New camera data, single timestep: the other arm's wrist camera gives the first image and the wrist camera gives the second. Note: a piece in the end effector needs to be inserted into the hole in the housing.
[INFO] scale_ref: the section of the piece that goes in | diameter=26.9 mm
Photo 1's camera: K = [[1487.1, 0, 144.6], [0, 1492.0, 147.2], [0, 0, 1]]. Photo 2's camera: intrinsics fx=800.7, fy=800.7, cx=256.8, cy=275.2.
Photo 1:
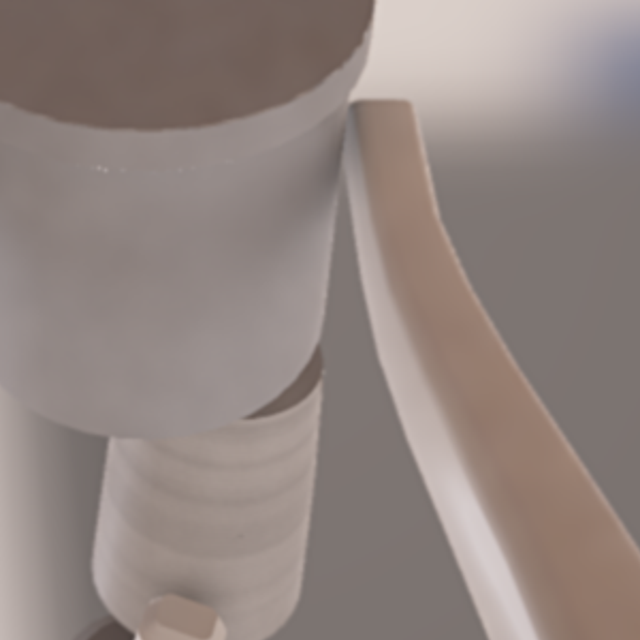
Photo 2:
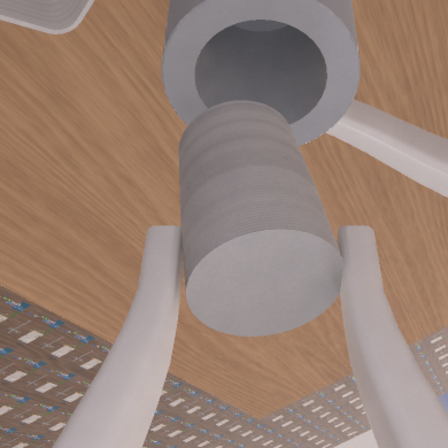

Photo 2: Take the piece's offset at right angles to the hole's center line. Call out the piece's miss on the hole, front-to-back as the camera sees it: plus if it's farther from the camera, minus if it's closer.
+8.9 mm
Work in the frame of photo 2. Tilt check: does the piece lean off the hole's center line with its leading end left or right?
left
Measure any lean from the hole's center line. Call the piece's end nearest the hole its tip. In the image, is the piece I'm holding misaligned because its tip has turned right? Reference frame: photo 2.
No
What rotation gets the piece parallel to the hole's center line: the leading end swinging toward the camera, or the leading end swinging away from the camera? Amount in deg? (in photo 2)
toward, 2°
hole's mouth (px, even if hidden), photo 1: [144, 298]
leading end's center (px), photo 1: [225, 351]
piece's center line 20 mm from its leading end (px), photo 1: [209, 470]
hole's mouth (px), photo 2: [260, 78]
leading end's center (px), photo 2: [236, 148]
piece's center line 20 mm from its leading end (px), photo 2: [250, 214]
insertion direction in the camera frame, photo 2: [0.00, -0.77, 0.64]
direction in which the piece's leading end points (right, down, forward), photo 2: [-0.16, -0.74, 0.65]
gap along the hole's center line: 11.8 mm
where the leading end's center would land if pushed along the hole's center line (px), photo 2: [237, 112]
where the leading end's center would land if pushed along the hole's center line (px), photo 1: [229, 284]
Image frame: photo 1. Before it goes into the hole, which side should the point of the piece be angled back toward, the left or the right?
It should be angled back toward the left.
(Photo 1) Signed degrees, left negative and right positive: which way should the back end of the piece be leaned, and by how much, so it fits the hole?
+4°
